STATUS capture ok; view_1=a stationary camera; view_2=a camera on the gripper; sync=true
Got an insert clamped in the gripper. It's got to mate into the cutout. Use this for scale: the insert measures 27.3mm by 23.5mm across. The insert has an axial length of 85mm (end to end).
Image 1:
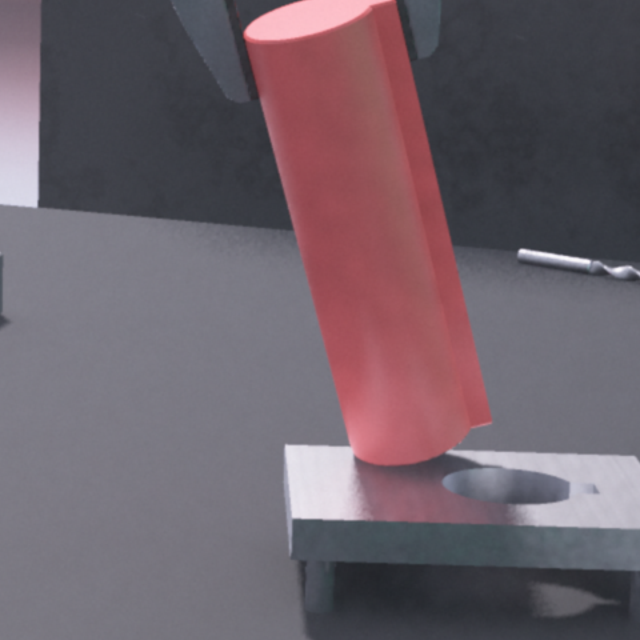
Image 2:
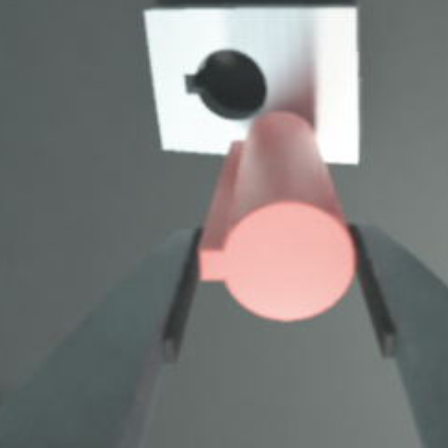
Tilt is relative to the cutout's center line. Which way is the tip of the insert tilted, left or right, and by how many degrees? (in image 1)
Right, 14.7 degrees
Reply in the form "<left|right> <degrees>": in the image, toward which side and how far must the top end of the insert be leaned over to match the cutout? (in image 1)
right 14.7
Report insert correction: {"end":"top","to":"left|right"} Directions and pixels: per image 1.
{"end":"top","to":"right"}
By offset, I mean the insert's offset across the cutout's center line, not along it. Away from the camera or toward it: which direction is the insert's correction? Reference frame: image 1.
Toward the camera.
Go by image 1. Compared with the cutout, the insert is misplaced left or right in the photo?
Left
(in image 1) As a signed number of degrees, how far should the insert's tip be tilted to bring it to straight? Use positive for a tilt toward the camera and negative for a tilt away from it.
+14.1°
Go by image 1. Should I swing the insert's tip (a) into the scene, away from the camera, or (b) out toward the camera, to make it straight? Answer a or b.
b
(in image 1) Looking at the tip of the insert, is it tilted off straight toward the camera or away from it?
Away
